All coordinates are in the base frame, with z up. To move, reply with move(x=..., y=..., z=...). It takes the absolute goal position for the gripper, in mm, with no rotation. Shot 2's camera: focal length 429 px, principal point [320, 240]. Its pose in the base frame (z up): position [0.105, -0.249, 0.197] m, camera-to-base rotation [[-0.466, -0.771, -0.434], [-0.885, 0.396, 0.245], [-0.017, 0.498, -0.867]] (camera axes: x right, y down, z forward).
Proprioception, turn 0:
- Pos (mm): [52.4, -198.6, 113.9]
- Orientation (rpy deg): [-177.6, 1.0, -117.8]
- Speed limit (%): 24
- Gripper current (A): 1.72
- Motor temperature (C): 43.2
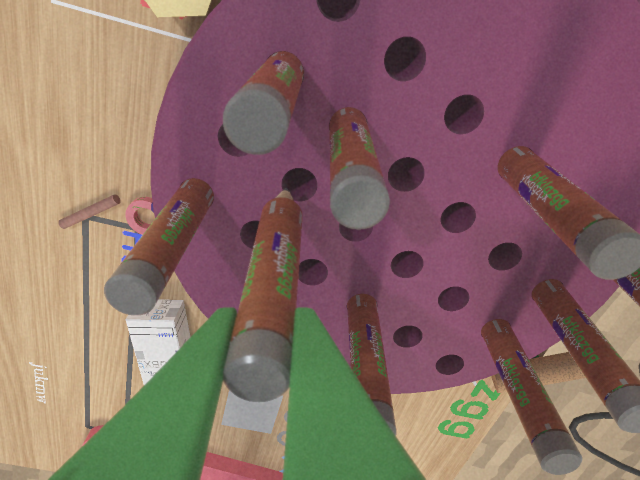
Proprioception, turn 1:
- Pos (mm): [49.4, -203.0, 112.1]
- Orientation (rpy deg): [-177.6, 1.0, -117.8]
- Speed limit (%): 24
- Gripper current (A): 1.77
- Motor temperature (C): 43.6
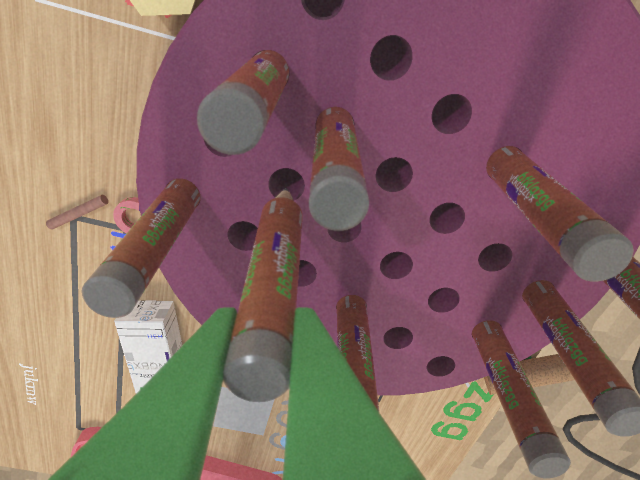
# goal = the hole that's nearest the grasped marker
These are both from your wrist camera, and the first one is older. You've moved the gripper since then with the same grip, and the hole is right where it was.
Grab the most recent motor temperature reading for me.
43.6 C

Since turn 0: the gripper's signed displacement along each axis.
[-3.0, -4.4, -1.8]

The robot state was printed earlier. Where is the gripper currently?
[49.4, -203.0, 112.1]
